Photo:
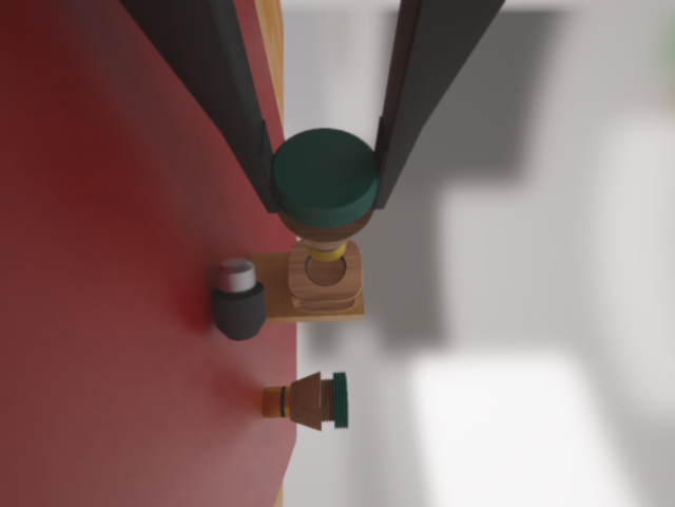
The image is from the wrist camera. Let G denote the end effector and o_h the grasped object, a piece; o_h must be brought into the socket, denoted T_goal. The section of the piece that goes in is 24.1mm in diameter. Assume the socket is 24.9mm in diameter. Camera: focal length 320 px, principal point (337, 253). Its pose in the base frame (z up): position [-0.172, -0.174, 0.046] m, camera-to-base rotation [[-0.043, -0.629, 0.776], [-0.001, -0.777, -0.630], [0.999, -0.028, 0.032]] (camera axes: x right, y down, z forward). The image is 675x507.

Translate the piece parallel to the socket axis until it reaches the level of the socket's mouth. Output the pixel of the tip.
(326, 256)
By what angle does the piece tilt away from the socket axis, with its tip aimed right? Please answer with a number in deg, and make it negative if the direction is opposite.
0
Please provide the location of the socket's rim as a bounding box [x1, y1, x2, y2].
[306, 249, 344, 284]
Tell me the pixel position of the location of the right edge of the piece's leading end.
(345, 243)
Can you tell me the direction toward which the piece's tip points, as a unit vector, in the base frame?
[0.43, -0.90, -0.01]
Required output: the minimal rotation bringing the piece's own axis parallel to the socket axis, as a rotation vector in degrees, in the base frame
[0, 0, 0]
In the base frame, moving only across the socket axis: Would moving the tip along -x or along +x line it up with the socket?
-x
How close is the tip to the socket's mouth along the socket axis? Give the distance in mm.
16.2 mm
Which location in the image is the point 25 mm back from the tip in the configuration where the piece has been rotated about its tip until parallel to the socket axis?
(325, 223)
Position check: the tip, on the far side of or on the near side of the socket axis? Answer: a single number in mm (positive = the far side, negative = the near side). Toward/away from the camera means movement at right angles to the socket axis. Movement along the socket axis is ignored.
7.3
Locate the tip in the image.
(326, 244)
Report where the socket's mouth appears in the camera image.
(325, 266)
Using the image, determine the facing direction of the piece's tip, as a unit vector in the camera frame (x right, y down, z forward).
[-0.02, 0.43, 0.90]
